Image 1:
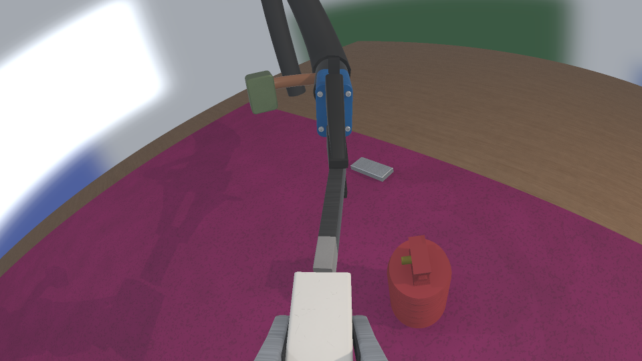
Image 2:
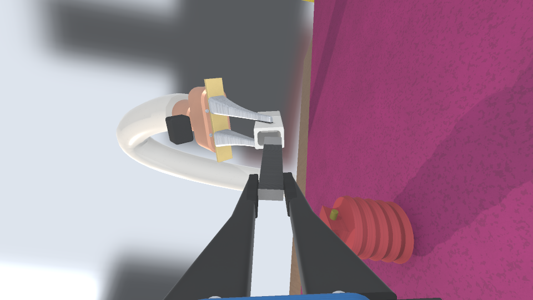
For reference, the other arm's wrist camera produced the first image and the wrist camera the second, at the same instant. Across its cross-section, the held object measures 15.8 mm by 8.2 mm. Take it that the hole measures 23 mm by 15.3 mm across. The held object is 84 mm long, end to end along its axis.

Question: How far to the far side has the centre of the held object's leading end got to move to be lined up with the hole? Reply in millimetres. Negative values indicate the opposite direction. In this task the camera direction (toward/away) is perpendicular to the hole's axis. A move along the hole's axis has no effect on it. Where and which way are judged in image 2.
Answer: 0.0
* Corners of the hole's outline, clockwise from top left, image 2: (257, 131), (280, 130), (281, 145), (258, 146)
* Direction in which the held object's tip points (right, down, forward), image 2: [0.04, -0.43, 0.90]
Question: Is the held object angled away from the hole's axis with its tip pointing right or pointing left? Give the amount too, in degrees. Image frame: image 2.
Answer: 2 degrees right
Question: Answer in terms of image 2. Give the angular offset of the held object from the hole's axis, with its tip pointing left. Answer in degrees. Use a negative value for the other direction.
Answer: -2
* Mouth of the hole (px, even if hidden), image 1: (323, 291)
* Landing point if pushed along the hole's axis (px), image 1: (323, 295)
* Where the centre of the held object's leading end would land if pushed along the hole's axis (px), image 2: (272, 138)
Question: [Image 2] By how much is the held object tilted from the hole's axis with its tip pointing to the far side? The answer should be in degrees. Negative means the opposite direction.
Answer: -5
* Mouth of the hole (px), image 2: (269, 138)
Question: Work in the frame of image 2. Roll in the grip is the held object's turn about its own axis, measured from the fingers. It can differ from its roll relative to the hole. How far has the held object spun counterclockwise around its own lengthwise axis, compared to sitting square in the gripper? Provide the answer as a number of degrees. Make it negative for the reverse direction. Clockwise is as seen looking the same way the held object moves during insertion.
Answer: -4
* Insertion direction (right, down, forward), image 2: [0.01, -0.35, 0.94]
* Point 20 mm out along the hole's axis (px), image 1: (324, 253)
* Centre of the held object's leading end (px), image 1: (324, 277)
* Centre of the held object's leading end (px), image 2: (273, 140)
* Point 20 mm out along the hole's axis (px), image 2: (269, 144)
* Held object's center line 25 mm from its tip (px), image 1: (329, 234)
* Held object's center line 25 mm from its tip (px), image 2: (272, 152)
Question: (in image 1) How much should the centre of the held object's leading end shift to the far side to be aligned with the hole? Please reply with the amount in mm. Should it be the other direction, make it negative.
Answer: -3.6
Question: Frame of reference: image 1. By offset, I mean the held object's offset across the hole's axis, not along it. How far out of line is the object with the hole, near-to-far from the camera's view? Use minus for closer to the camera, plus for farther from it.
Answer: +3.6 mm
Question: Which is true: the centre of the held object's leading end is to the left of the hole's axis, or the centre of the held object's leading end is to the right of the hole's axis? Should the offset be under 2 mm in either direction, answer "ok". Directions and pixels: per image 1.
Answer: ok
